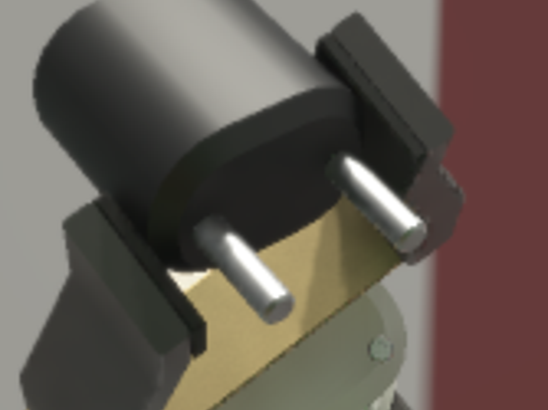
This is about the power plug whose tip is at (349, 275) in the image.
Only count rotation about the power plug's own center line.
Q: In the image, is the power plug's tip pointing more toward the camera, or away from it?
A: toward
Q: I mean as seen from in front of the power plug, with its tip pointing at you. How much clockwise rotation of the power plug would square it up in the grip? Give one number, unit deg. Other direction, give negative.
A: -17
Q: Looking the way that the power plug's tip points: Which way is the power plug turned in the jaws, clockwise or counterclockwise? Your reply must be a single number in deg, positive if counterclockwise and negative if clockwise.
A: 17
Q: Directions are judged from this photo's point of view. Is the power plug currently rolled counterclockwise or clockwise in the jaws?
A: clockwise
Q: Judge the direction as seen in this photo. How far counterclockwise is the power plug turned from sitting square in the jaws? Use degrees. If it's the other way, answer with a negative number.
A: -17
